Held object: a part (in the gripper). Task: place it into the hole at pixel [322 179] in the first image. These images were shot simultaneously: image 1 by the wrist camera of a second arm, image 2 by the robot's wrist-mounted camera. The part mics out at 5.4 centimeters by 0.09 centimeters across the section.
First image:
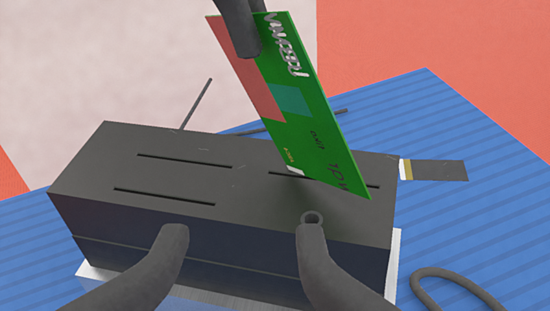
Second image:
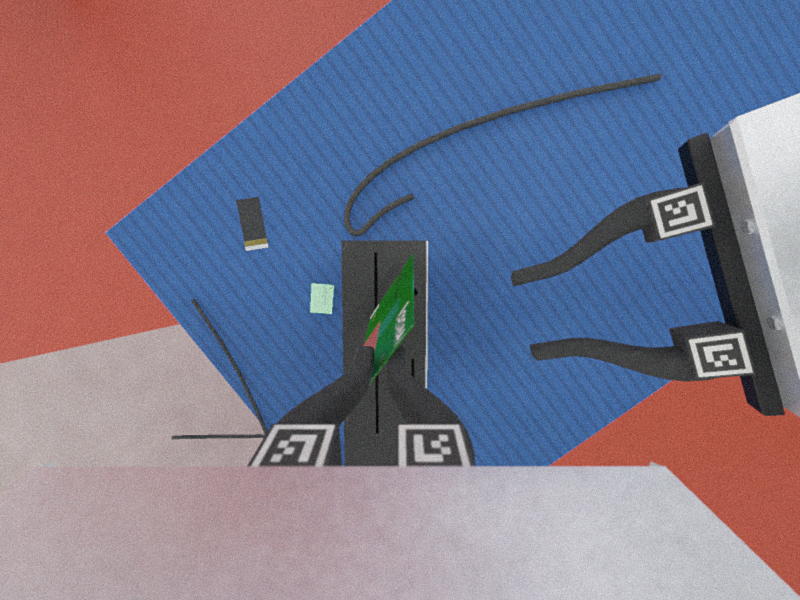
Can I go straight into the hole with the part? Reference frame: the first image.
No. Tilt the part's back end 21° right and 6° toward the camera, pivoting on its leading end. Twist it 32° counterclockwise, as seen from its back end. Move the part 2.0 mm left and 11.1 mm away from the camera. Then guide it straight in.

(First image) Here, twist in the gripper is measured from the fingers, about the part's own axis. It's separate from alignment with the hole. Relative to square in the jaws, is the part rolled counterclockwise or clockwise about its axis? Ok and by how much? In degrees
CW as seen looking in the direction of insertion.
32° clockwise

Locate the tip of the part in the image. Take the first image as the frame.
(326, 183)

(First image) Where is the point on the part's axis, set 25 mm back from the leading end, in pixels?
(305, 141)

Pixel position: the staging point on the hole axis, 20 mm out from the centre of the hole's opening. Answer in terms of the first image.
(321, 149)

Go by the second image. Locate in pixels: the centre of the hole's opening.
(376, 292)

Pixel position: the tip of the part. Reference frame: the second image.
(390, 287)

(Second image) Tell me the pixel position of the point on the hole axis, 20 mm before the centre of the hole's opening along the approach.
(373, 294)

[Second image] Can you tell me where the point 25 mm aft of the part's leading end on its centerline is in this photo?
(388, 304)

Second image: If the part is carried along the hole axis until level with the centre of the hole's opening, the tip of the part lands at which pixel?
(391, 286)

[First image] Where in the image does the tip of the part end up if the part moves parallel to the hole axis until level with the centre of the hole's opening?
(326, 196)
